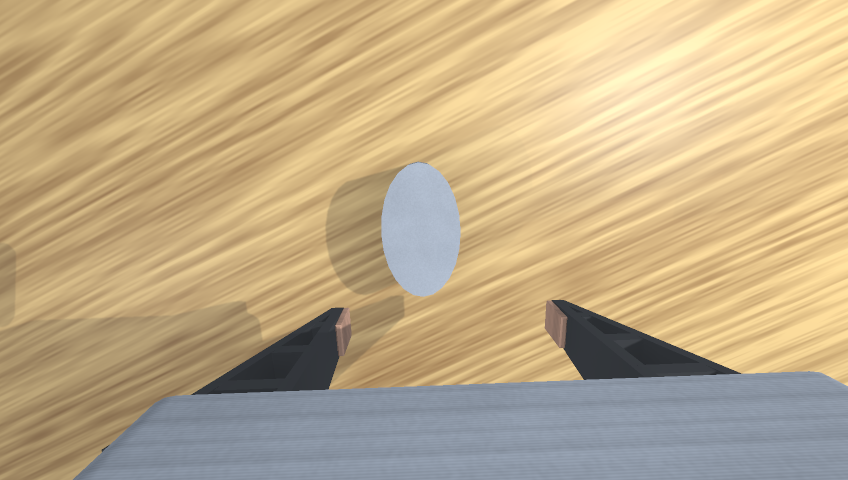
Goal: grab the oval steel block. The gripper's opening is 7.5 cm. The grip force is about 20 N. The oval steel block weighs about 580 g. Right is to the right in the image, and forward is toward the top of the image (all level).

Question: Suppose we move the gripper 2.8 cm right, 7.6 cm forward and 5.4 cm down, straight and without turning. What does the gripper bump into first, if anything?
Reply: The oval steel block

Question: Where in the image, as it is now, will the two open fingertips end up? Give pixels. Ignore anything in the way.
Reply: (422, 125) and (575, 120)
